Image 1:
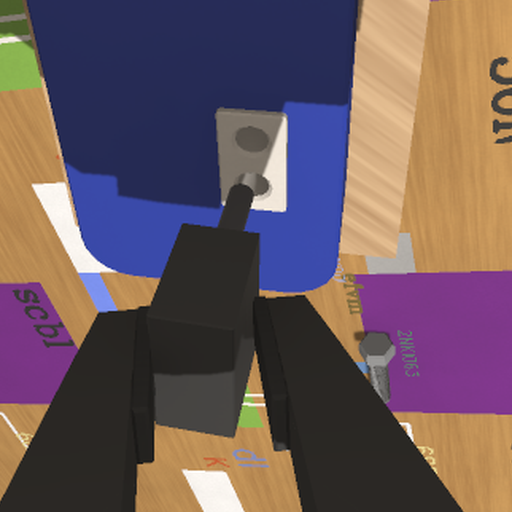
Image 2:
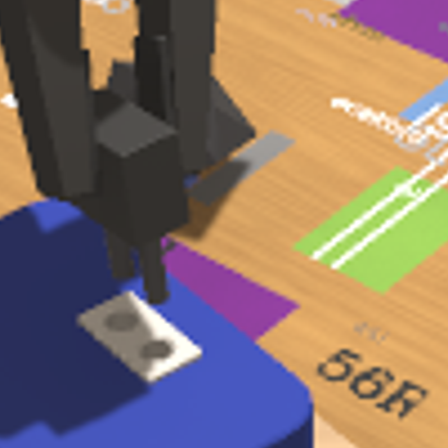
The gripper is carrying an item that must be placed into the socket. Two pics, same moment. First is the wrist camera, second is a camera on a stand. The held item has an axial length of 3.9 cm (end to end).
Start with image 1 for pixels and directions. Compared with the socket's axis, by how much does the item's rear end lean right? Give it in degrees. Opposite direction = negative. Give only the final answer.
-3

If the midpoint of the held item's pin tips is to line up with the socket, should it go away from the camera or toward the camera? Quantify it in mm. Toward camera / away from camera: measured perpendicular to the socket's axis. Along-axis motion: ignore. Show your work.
Image 1: tip at [241, 219], socket at [252, 165]
Image 2: tip at [140, 286], socket at [139, 333]
Let g be the gap along the axis, d the offset away from image 1's camera, and s the offset to the right in image 1
s ≈ 0.3 mm
In image 1 it looks 10.3 mm out along the axis: 0.69 g + 0.72 d = 10.3
In image 2 it looks 9.3 mm out along the axis: 0.76 g - 0.59 d + 0.26 s = 9.3
Solving: g = 13.3 mm, d = 1.5 mm
Final answer: toward, 1.5 mm

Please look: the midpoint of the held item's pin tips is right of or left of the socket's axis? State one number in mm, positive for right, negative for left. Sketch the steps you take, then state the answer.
Tip at [241, 219], socket at [252, 165]
Gap along the axis ≈ 13.3 mm
Pushed straight in, it lands at [252, 171]
Its miss has a component of 1.4 px right
Scale that way ≈ 5.04 px/mm
Offset = 1.4 / 5.04 = 0.3 mm
Final answer: +0.3

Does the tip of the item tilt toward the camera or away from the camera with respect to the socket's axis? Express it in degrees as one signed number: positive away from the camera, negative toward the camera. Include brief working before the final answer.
Tip at [241, 219]
30 mm back along its center line: [205, 336]
If it were straight, that would be at [211, 352]
The difference has a component of 12.4 px toward the camera
At about 3.58 px/mm, that's 12.4 / 3.58 = 3.5 mm
Its rear end leans asin(3.5 / 30) = 7° that way, so its tip points away from the camera
Final answer: +7
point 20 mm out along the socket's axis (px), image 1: [235, 239]
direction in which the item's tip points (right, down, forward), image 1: [0.21, -0.57, 0.80]
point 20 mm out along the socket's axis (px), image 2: [134, 255]
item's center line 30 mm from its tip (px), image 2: [118, 159]
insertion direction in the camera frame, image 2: [0.04, 0.84, 0.54]
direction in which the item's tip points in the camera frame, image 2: [0.13, 0.87, 0.47]
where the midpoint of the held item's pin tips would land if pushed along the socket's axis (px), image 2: [143, 337]

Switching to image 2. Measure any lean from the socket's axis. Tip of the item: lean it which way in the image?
Left

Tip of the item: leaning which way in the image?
Right

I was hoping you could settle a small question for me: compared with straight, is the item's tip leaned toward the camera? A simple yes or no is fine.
Yes

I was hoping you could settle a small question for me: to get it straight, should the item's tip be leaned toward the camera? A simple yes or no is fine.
No
